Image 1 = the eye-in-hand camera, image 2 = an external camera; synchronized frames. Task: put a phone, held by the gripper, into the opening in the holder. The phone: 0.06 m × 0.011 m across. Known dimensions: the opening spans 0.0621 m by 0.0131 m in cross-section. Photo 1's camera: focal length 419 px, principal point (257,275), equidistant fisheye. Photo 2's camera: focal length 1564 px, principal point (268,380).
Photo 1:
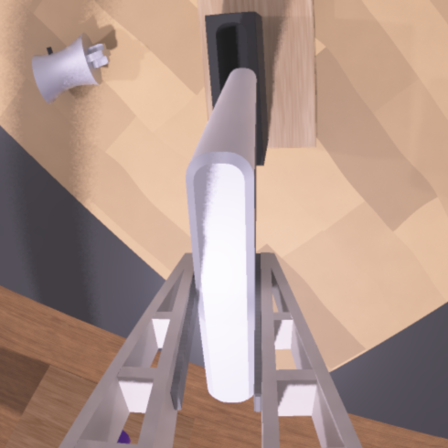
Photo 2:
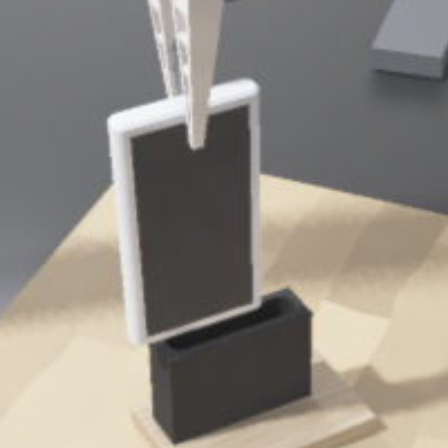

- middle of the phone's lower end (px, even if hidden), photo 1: (243,137)
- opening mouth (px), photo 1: (235,91)
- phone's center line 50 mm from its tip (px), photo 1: (238,181)
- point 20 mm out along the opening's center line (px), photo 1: (229,98)
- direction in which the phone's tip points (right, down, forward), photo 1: [0.00, -0.57, 0.82]
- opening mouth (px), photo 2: (231,322)
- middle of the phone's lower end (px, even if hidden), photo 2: (195,321)
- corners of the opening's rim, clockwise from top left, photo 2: (160,336), (285,293), (300,309), (174,353)
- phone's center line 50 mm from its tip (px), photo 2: (191,230)
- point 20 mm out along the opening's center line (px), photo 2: (230,286)
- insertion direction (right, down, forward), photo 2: [0.00, 0.76, 0.65]
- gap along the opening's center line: 10.5 mm
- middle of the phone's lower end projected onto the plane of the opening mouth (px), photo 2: (196,340)
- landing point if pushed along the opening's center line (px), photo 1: (245,131)
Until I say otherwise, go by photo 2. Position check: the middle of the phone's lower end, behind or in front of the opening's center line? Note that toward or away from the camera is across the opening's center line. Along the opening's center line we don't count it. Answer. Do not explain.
in front
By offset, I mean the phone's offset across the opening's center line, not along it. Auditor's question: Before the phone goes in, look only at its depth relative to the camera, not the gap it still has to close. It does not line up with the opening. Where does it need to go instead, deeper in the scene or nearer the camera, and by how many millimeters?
Deeper in the scene, 11.3 mm
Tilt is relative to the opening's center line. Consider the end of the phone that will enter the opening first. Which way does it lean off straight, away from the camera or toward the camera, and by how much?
Away from the camera, 4.5°
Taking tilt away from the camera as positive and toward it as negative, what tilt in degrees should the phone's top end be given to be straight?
+4.5°
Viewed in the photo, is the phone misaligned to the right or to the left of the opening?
Left
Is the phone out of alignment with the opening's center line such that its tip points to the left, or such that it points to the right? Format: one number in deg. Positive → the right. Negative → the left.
0.6
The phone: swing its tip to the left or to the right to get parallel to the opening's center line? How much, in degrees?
left, 0.6°
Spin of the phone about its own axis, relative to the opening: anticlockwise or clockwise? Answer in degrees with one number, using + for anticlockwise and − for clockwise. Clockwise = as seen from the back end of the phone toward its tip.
-3.3
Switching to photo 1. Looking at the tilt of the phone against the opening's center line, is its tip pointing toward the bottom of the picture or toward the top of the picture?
up
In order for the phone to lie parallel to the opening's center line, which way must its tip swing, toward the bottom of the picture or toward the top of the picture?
down
